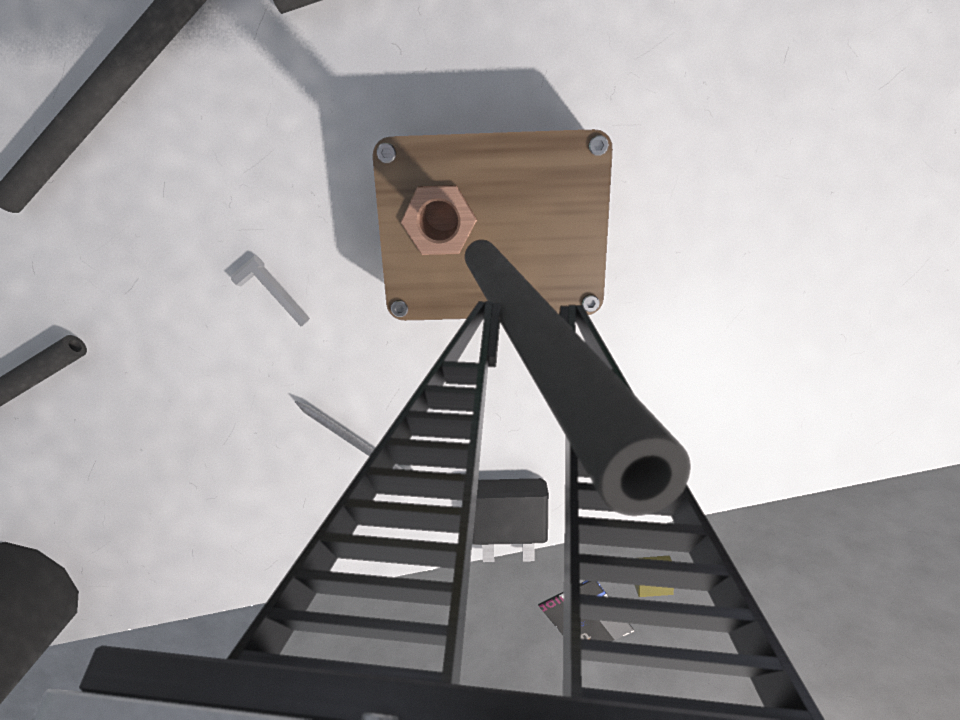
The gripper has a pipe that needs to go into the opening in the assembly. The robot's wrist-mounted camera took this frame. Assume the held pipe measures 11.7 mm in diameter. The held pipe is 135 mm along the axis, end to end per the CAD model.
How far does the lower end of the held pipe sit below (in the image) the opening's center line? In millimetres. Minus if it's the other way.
9.3
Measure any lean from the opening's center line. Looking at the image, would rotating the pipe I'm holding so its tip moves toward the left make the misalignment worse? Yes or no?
Yes
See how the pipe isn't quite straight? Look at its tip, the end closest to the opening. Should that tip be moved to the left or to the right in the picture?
Right
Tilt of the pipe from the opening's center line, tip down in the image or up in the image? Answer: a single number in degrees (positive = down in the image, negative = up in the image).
-1
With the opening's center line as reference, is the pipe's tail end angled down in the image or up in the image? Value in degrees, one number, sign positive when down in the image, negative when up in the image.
1
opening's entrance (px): x=438, y=221
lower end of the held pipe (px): x=481, y=256
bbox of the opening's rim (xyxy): [419, 201, 458, 240]
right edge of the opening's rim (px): x=458, y=221
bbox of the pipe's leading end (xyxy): [464, 239, 497, 272]
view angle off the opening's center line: 8°
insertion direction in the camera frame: [0.01, -0.37, 0.93]
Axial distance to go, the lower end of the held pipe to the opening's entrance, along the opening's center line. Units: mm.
Can't tell exactly from nearly end-on: about 15 to 37 mm. A look from the side would settle it.
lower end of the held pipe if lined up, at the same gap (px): x=434, y=228
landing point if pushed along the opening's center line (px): x=480, y=246
